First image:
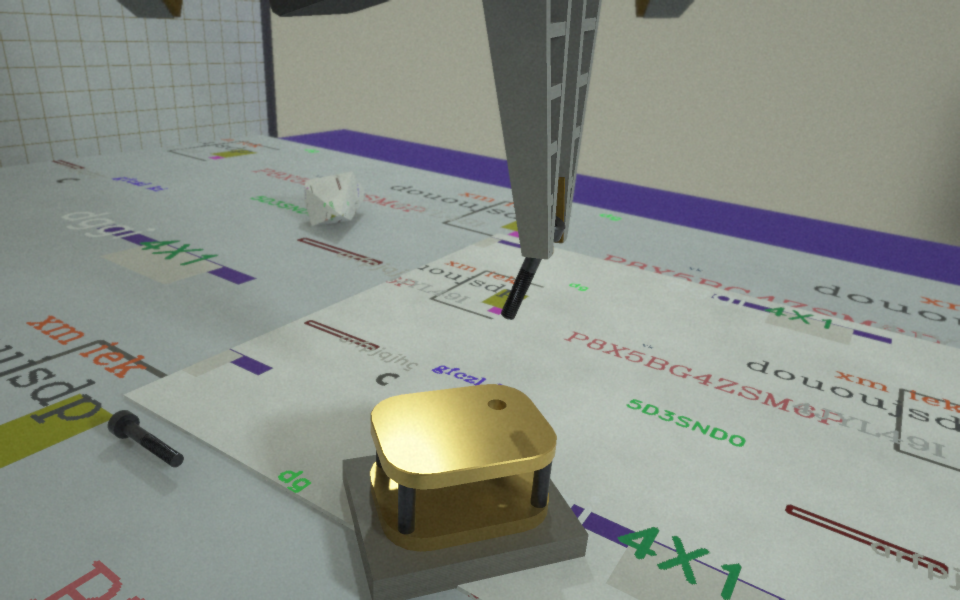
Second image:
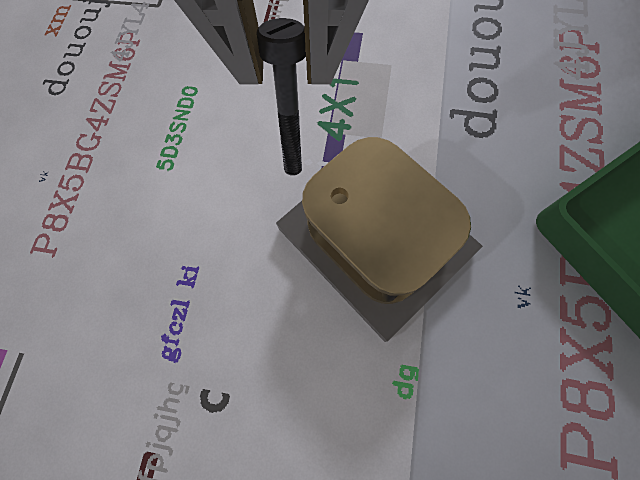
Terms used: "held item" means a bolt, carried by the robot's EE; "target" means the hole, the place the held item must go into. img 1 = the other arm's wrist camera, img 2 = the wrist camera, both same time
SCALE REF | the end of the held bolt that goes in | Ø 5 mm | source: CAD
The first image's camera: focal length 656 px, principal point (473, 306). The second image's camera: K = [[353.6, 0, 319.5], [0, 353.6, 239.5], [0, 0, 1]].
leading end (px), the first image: (507, 315)
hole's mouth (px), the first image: (497, 404)
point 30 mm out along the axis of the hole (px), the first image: (504, 318)
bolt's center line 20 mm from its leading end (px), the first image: (530, 264)
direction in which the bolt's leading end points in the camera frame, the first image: [-0.32, 0.78, 0.53]
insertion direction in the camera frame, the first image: [-0.06, 0.91, 0.40]
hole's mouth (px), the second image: (339, 195)
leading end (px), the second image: (293, 169)
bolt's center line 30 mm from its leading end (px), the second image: (283, 59)
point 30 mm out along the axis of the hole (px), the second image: (339, 147)
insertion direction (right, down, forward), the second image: [0.05, 0.30, 0.95]
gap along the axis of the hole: 25 mm
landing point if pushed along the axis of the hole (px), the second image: (302, 205)
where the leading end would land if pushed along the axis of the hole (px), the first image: (501, 384)

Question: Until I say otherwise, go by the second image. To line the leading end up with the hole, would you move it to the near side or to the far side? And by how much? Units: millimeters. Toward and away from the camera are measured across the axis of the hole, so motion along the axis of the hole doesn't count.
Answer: far side, 2 mm

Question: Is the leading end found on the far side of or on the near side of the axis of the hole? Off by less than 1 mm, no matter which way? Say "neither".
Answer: near side

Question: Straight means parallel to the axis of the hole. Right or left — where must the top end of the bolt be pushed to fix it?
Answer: It must be pushed to the left.

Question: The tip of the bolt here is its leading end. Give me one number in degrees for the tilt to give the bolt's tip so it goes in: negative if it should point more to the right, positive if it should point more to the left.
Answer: -5°

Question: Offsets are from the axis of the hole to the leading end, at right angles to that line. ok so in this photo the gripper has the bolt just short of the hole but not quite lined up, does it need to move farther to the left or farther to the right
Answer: farther to the right

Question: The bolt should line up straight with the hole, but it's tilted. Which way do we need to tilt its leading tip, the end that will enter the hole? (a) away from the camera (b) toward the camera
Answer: a

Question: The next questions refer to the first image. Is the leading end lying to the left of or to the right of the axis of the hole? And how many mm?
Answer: right, 1 mm

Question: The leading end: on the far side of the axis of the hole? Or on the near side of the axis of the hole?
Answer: far side

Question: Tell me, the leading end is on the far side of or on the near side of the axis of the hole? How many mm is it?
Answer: far side, 13 mm
